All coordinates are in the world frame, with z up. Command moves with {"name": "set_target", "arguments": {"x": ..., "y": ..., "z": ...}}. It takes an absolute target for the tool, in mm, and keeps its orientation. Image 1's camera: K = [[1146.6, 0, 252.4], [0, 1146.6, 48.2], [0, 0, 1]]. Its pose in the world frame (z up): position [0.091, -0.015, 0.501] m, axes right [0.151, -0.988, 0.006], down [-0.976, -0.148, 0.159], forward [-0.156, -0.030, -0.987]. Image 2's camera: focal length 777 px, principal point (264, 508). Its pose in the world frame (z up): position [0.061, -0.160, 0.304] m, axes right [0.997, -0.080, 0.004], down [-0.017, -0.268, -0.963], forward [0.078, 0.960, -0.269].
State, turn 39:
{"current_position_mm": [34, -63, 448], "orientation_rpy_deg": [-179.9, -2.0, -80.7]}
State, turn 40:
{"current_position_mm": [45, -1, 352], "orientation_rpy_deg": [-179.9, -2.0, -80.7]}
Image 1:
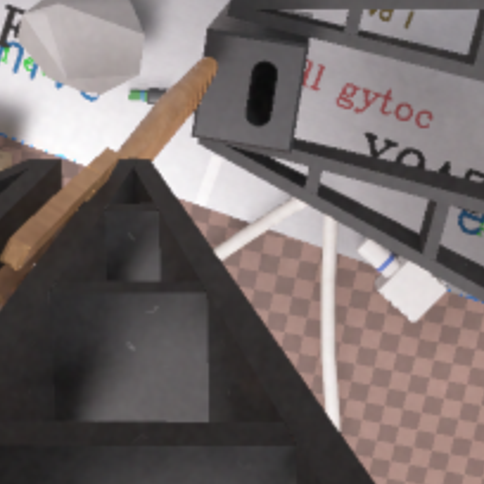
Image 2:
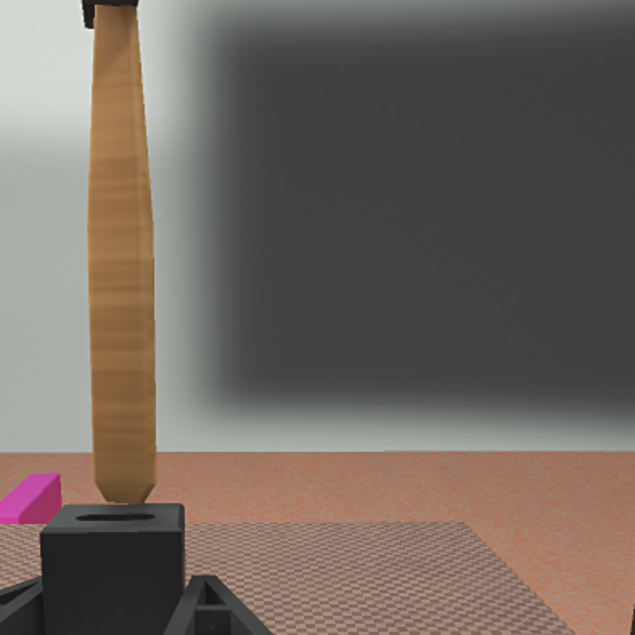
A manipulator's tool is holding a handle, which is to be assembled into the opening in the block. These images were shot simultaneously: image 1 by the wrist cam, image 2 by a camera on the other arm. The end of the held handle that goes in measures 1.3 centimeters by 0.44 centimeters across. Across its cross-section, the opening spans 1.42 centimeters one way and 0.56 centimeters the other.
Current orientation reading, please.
[-179.9, -2.0, -80.7]

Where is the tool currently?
[45, -1, 352]

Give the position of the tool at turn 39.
[34, -63, 448]
